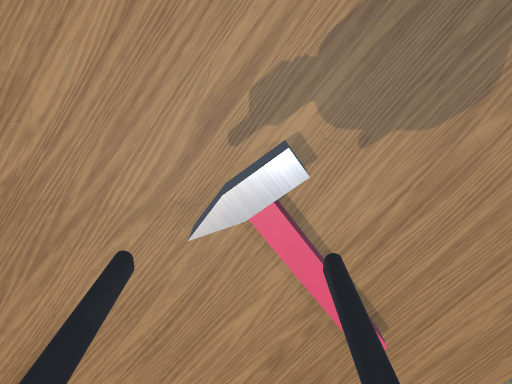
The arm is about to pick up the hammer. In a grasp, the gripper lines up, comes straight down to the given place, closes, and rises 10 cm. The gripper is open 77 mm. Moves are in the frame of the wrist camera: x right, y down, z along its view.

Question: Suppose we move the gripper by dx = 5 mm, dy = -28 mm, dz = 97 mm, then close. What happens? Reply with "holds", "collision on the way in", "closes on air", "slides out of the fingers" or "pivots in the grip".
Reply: holds
